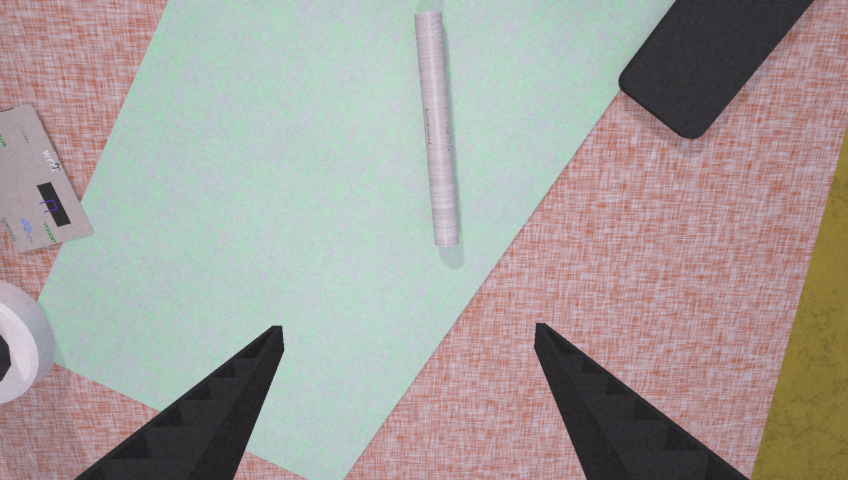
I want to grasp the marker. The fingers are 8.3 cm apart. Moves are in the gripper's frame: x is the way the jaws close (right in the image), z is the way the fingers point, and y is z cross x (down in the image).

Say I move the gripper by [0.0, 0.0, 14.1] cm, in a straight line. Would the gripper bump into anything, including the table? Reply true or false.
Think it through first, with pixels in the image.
Path of the gripper's tip: [410, 336] to [409, 221]
Height above the table: 17.5 cm to 3.4 cm
Nothing is in the way.
Answer: false
